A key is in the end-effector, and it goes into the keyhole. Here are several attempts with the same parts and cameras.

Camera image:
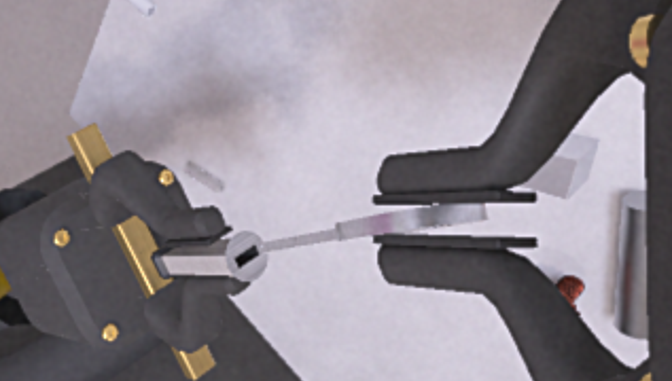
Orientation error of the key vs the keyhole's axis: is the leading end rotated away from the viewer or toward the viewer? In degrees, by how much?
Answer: away, 2 deg
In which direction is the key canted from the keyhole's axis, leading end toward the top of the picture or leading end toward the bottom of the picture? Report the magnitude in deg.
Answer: down, 5 deg
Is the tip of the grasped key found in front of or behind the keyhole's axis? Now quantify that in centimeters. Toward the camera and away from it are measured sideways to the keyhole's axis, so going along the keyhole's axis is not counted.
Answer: in front, 0.35 cm

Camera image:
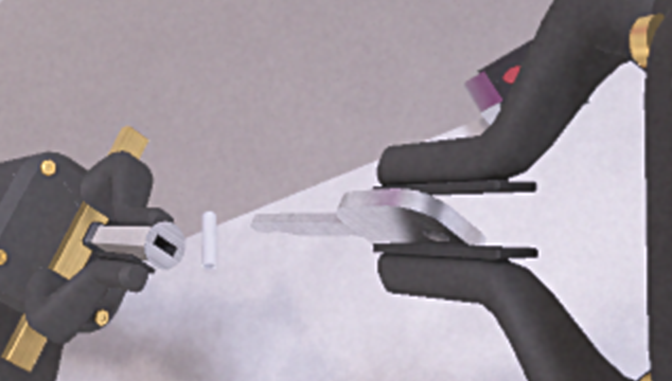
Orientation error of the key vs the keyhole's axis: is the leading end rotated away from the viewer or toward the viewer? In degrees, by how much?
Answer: away, 1 deg
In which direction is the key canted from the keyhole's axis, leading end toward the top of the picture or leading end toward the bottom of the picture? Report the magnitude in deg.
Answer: 0 deg
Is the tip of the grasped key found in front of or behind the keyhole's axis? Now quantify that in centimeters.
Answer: behind, 0.64 cm

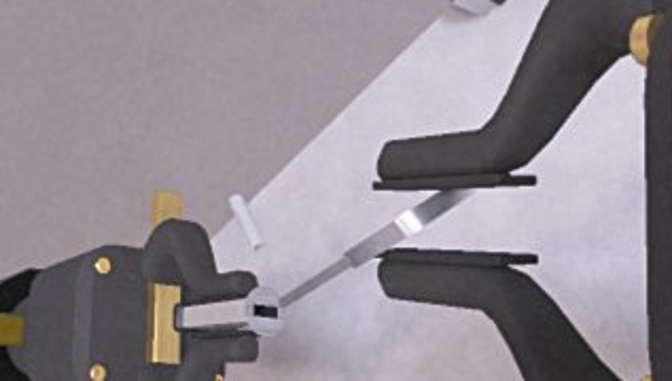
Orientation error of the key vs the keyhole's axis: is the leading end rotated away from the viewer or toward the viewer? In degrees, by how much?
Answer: away, 3 deg
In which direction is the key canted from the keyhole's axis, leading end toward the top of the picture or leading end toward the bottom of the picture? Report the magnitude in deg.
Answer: down, 16 deg
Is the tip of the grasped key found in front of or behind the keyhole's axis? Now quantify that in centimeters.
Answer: in front, 0.81 cm

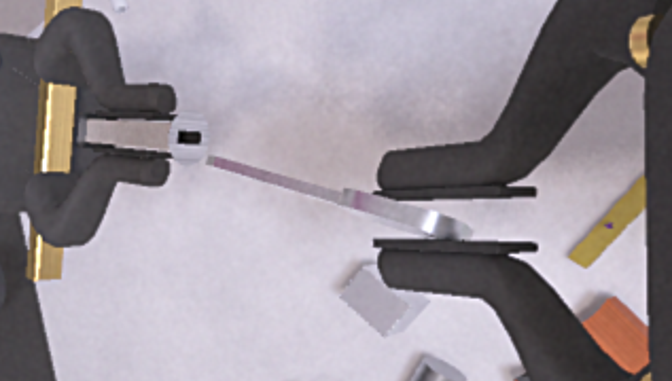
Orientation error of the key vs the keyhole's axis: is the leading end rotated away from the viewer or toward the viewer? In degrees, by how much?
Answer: toward, 13 deg
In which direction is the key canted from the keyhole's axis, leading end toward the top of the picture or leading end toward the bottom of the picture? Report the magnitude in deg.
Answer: up, 9 deg
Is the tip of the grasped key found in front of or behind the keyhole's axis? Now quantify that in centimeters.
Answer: behind, 0.02 cm

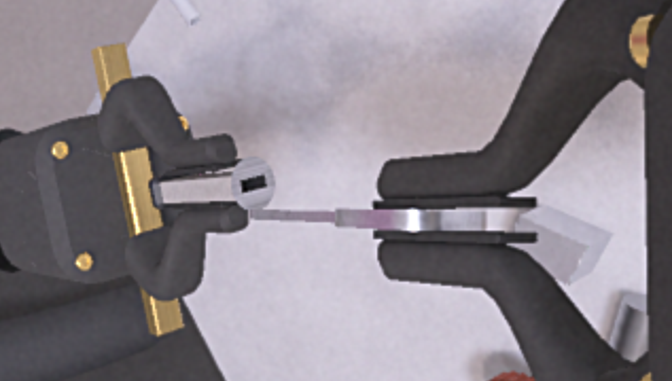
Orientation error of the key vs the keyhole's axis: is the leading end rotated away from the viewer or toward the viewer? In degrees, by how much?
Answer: 0 deg
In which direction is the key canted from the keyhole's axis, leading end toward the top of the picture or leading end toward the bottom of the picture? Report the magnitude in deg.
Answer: up, 2 deg
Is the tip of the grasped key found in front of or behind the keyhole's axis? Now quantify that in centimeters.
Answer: in front, 0.05 cm
